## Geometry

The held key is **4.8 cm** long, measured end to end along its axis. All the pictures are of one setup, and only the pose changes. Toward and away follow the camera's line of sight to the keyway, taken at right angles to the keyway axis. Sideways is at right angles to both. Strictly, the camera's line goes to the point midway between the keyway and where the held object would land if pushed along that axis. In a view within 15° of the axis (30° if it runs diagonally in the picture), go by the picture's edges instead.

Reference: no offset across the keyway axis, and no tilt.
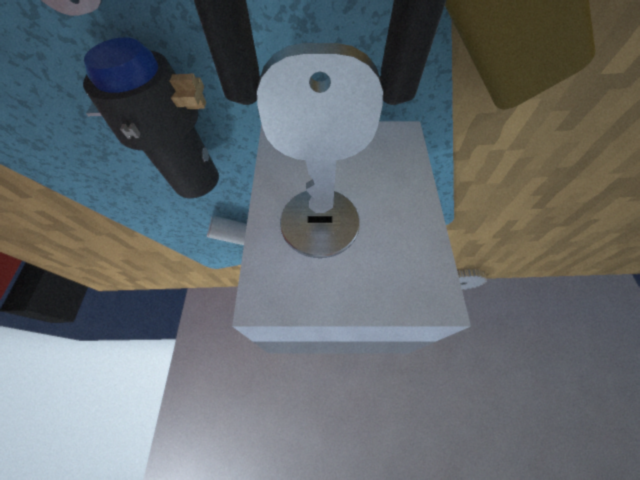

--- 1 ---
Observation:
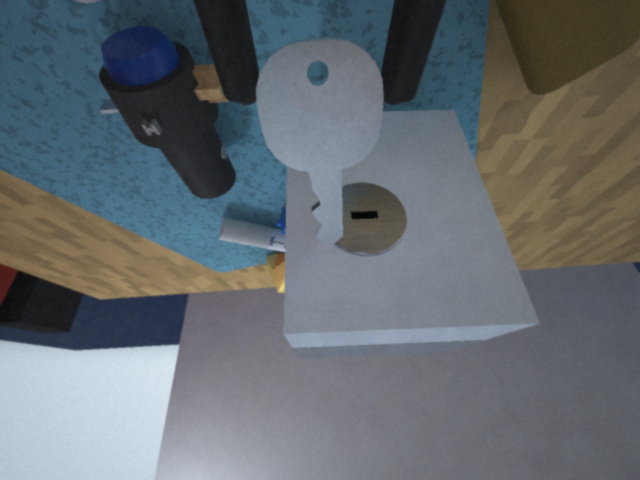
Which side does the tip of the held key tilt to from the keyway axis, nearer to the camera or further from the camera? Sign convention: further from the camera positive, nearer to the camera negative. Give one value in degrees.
-18.5
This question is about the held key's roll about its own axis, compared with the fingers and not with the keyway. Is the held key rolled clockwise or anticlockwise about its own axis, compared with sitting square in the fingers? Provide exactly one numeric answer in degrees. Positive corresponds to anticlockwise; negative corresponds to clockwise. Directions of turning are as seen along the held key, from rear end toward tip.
0.2
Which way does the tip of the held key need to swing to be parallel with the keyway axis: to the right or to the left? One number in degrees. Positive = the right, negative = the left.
-7.5
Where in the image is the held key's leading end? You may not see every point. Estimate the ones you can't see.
[328, 241]

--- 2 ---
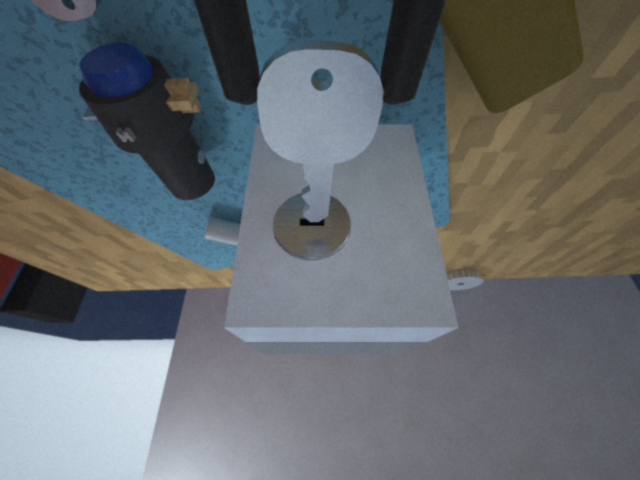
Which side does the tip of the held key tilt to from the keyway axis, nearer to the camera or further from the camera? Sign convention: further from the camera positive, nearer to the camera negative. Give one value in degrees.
-5.2
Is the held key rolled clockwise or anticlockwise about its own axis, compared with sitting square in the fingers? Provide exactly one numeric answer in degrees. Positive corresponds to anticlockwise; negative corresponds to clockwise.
2.2
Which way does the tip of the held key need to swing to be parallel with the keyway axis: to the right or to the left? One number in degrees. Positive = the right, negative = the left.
3.0
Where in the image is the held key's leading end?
[314, 218]

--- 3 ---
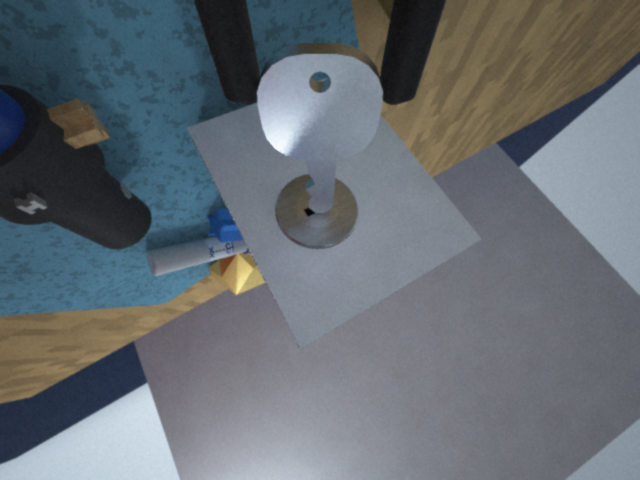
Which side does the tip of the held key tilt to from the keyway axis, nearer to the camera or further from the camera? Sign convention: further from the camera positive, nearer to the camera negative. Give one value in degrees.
-6.3
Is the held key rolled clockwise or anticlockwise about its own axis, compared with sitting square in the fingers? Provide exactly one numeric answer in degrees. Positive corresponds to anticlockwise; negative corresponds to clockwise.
0.1
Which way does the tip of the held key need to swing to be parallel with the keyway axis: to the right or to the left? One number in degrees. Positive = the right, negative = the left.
-4.7
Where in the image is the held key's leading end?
[320, 209]

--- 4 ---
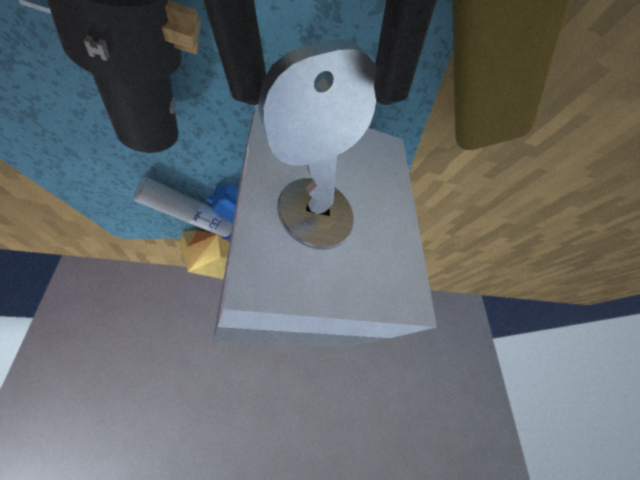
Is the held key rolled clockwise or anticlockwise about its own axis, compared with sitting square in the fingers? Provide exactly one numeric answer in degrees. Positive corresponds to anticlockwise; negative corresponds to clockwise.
23.3
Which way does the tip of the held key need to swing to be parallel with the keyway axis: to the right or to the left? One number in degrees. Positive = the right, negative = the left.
-19.0
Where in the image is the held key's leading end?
[320, 209]

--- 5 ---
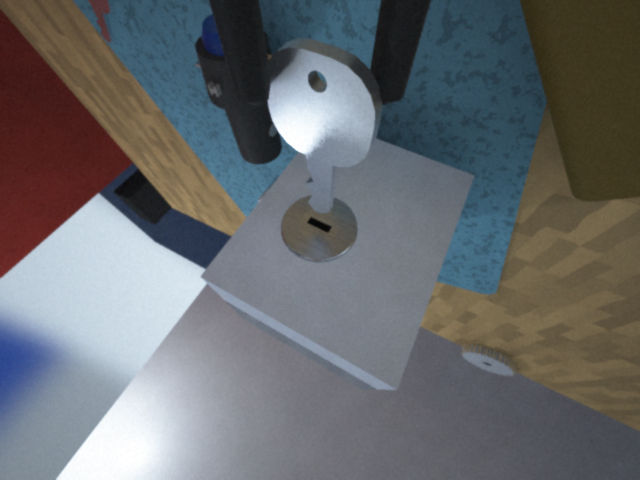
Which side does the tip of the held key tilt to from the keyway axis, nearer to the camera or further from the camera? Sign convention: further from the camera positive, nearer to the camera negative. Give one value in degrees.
0.0
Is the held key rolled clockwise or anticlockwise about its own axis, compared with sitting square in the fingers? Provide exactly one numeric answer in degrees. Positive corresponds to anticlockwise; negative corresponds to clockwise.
-28.4
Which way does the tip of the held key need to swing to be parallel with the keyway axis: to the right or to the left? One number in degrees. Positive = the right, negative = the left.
0.1
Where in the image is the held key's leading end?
[319, 209]

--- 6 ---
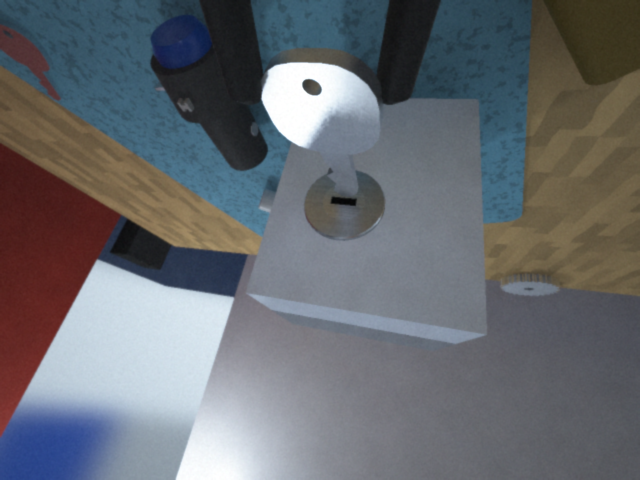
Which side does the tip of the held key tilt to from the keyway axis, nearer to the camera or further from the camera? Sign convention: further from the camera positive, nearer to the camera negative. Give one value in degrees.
4.7
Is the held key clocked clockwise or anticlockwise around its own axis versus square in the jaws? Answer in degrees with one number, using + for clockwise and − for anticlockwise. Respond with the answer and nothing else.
16.4
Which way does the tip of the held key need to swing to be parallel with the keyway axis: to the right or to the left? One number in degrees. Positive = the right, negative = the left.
-5.1
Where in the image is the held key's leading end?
[346, 193]

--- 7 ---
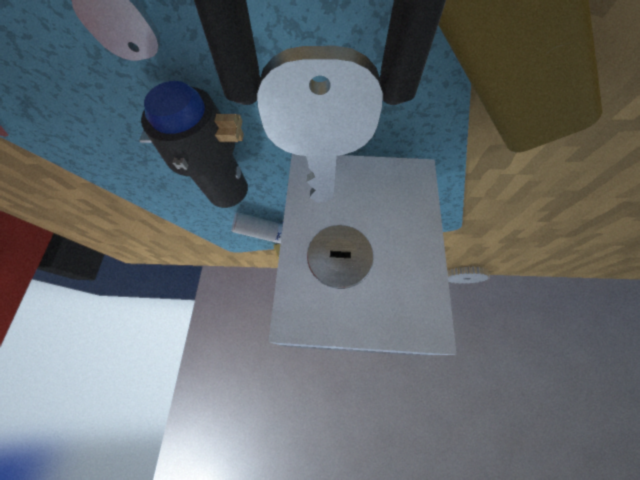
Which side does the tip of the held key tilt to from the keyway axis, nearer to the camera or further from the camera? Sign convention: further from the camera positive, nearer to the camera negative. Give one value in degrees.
0.0
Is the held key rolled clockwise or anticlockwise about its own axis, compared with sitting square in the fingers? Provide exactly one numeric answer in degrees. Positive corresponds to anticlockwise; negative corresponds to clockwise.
0.0
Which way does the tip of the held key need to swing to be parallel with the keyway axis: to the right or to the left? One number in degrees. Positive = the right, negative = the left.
0.0
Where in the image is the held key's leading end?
[320, 199]
